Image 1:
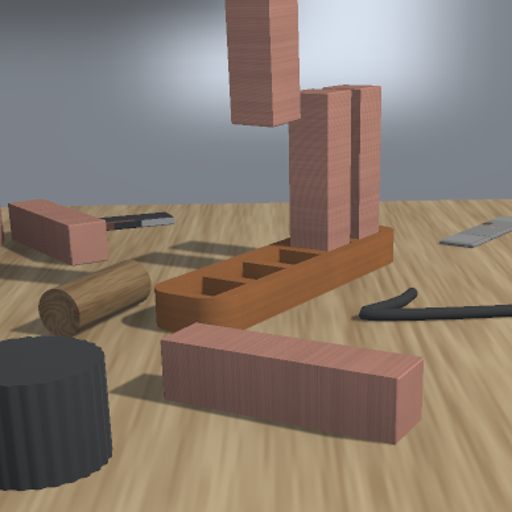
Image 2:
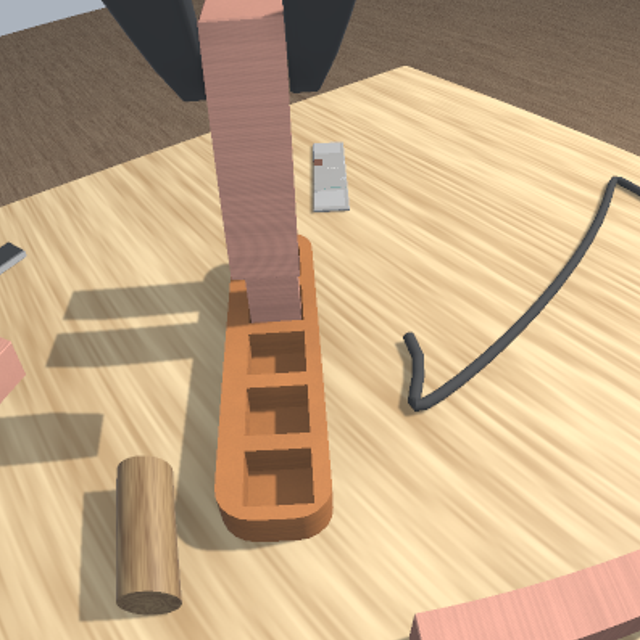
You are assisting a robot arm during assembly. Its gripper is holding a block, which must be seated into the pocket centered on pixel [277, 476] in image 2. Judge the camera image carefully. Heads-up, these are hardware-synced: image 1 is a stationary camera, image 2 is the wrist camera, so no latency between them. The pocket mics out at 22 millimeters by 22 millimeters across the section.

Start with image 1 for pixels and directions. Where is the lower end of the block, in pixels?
(266, 122)
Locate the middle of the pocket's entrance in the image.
(207, 286)
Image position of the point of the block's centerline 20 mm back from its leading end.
(264, 69)
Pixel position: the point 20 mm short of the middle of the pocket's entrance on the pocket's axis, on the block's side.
(205, 235)
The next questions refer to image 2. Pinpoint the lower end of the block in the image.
(265, 257)
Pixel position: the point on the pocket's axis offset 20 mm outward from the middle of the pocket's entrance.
(271, 440)
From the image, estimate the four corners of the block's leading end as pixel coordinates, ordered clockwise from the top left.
(235, 239), (296, 236), (298, 276), (233, 279)
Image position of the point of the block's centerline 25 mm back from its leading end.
(259, 190)
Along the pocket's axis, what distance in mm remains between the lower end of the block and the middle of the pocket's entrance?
58.4 mm
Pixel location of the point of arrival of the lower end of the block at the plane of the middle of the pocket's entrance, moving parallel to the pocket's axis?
(281, 383)
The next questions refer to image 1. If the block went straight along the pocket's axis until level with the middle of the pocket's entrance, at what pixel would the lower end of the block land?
(269, 264)
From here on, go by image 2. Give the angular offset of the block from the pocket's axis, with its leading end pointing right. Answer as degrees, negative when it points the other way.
-1
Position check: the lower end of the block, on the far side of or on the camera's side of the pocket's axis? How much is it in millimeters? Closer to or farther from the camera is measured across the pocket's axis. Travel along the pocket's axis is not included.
Far side, 40.5 mm
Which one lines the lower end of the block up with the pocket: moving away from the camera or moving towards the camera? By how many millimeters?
Towards, 40.5 mm
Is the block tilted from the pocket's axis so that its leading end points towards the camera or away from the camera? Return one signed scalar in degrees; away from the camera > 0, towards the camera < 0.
4
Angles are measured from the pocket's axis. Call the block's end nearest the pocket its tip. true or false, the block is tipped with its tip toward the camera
false
